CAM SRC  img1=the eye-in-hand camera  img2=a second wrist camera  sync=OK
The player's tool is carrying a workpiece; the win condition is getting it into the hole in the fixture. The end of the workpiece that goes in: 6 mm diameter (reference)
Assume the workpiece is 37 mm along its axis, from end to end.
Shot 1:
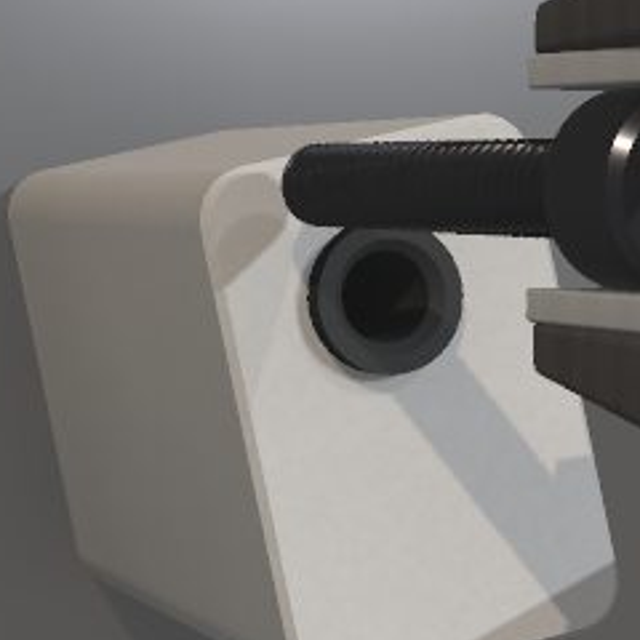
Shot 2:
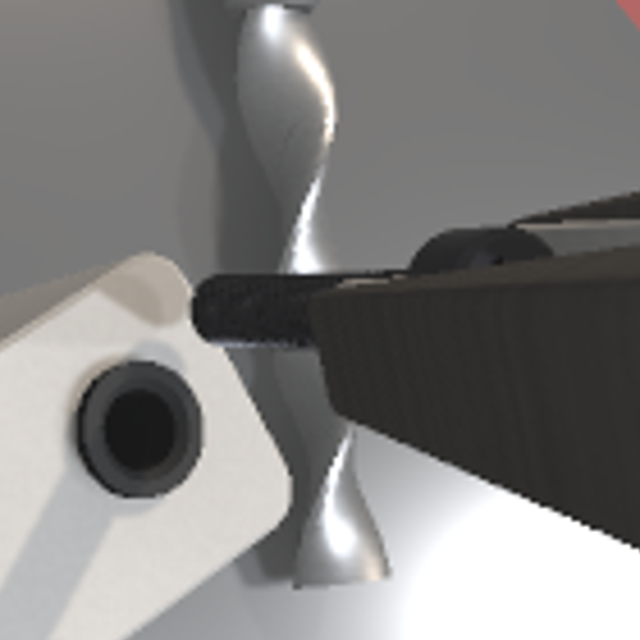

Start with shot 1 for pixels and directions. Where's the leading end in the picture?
(316, 184)
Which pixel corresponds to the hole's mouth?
(391, 297)
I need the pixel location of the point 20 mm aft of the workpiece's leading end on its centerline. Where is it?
(500, 187)
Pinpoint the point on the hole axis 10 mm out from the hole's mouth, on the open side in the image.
(462, 305)
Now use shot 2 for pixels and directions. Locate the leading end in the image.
(218, 310)
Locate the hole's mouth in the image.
(145, 429)
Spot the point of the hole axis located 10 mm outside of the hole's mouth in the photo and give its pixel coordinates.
(207, 420)
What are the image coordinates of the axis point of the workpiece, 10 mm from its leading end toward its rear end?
(287, 311)
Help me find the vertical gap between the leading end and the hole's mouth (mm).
3.3
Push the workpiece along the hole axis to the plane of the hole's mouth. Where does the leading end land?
(197, 315)
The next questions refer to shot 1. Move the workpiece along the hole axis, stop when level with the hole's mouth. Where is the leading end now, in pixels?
(295, 185)
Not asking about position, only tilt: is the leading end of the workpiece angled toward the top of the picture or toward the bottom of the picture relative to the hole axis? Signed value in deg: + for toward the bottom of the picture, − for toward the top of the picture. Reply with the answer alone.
0
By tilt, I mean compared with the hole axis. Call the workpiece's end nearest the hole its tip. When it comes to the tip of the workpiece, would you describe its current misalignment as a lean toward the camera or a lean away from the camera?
Toward
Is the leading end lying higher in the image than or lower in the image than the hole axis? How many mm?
7.7 mm higher
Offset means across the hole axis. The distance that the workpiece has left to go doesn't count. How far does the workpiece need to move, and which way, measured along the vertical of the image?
7.7 mm toward the bottom
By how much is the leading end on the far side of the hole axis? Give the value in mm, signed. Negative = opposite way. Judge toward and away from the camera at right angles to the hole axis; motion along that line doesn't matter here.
-7.7
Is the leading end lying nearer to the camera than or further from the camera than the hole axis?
nearer
